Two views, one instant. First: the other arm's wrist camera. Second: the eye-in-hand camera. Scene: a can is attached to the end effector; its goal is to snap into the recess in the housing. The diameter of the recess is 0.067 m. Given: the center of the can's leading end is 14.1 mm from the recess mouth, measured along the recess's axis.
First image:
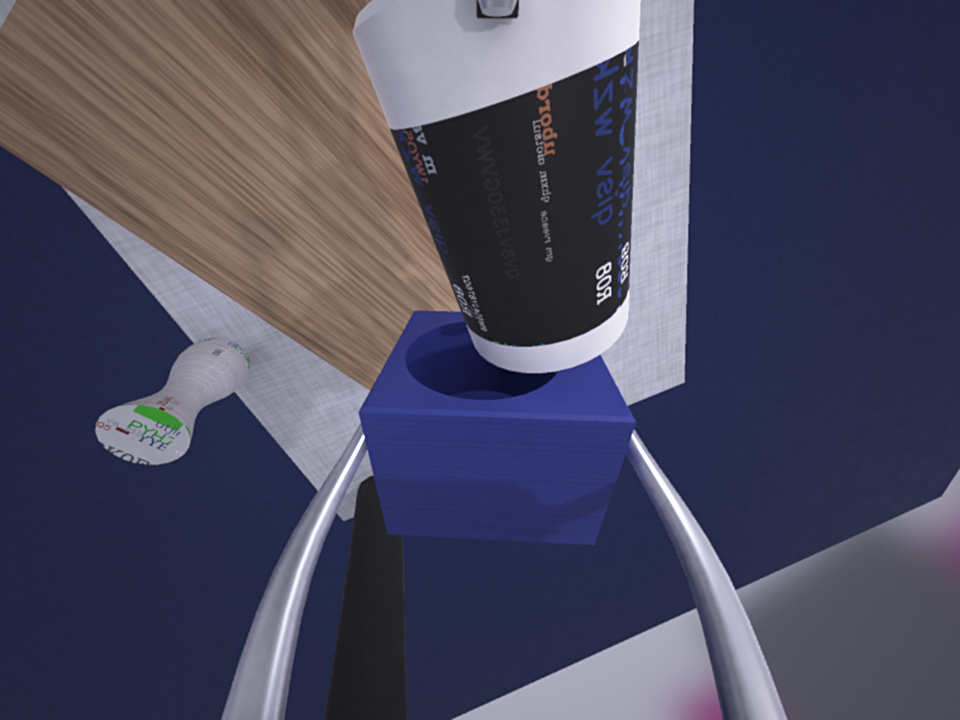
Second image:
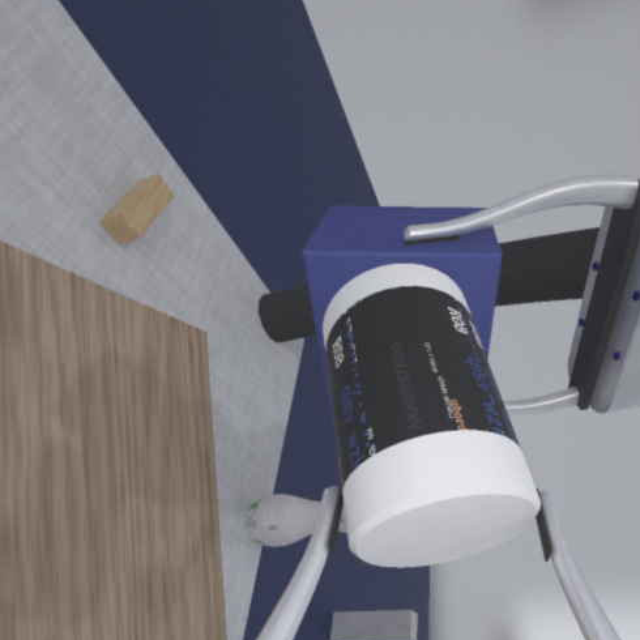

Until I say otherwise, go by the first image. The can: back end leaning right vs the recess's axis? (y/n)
No
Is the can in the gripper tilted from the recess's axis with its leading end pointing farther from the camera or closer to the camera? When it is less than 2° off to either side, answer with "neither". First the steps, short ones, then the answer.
If it were straight, the can would be seen about 66° from end-on
It's seen about 52° from end-on
Its back end leans 66 - 52 = 14° closer to the camera, so its leading end points farther from the camera
So: Farther
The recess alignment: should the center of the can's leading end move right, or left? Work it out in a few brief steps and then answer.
Leading end at (545, 319), recess at (482, 352)
Gap along the axis ≈ 14.1 mm
Pushed straight in, it lands at (541, 348)
Its miss has a component of 58.5 px right
Scale that way ≈ 2.27 px/mm
Offset = 58.5 / 2.27 = 25.8 mm
So: Left
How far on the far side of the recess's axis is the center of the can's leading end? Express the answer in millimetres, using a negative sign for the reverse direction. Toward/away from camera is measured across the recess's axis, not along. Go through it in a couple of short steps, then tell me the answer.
The first image: leading end at (545, 319), recess at (482, 352)
The second image: leading end at (396, 325), recess at (408, 360)
Let g be the gap along the axis, d the offset away from the first image's camera, and s the offset to the right in the first image
s ≈ 25.8 mm
In the first image it looks 14.2 mm out along the axis: 0.86 g + 0.5 d - 0.05 s = 14.2
In the second image it looks -6.9 mm across the axis (right is positive): -1.0 d - 0.01 s = -6.9
Solving: g = 14.2 mm, d = 6.6 mm
So: 6.6
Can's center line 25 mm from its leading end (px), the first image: (536, 268)
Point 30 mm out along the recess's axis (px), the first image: (483, 285)
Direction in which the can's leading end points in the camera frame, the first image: [0.27, 0.69, 0.67]
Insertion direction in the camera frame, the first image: [-0.01, 0.85, 0.52]
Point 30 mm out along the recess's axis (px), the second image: (405, 394)
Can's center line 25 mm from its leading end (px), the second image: (406, 367)
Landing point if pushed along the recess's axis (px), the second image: (397, 311)
